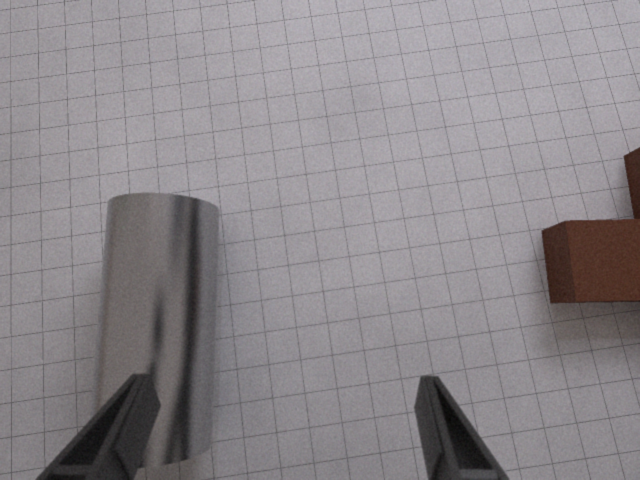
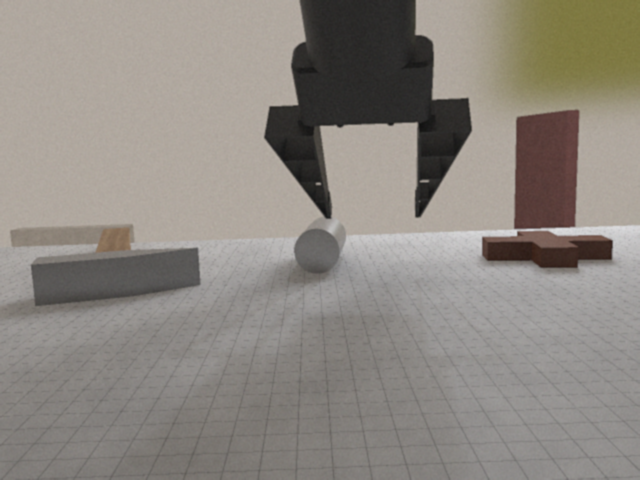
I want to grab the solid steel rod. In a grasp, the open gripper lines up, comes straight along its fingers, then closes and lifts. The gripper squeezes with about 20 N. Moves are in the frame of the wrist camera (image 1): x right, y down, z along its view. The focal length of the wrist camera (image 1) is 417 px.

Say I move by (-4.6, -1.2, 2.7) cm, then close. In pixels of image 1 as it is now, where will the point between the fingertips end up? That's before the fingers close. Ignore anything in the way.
(151, 324)

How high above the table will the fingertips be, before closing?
2.4 cm

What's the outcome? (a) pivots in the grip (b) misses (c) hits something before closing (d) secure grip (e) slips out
d

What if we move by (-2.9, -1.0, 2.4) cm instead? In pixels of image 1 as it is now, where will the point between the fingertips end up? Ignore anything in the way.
(200, 331)

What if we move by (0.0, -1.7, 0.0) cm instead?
(286, 326)

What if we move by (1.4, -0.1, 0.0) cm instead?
(338, 387)

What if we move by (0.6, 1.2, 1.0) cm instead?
(309, 420)

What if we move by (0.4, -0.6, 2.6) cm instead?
(305, 344)

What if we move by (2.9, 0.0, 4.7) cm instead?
(373, 345)
